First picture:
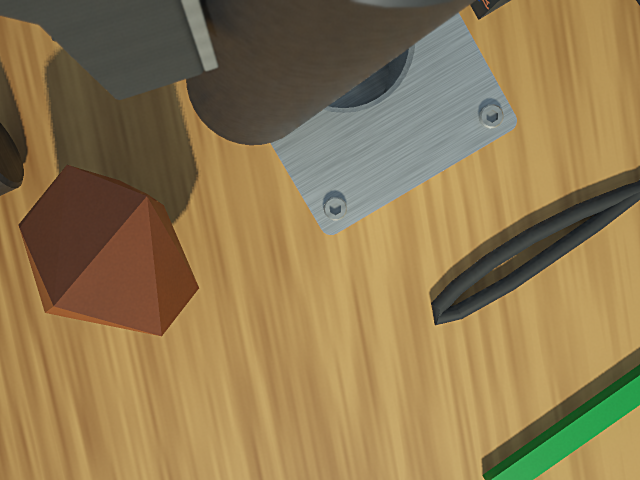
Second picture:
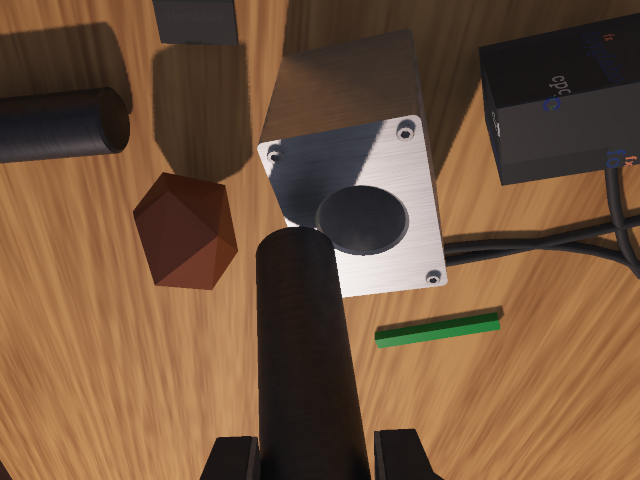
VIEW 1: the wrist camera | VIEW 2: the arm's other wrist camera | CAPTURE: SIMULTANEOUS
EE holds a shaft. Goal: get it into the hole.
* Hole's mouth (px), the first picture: (343, 39)
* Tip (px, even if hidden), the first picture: (251, 81)
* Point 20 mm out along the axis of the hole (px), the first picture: (348, 19)
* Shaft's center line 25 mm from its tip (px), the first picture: (262, 57)
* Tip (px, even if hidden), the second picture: (295, 252)
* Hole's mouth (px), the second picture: (362, 222)
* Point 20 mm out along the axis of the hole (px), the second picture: (360, 260)
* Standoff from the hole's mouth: 12.3 mm
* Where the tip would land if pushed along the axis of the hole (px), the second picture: (298, 230)
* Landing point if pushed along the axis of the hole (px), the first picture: (255, 88)

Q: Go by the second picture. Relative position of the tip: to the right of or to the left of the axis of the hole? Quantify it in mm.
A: Left, 23.1 mm

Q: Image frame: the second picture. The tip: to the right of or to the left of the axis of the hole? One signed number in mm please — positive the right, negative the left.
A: -23.1

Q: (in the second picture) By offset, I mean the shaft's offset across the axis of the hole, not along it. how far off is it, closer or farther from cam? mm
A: farther, 6.8 mm

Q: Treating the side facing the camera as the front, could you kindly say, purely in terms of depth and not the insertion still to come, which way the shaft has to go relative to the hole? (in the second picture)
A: Toward the front

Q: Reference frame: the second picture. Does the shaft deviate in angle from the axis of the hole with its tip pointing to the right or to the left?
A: Left

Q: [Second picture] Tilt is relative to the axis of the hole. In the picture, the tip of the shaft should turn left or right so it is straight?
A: right

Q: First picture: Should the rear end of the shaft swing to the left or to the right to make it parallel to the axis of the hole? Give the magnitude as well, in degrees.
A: Left, 10°

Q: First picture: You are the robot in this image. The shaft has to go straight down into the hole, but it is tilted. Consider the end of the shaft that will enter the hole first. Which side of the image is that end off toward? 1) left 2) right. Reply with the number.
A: 1
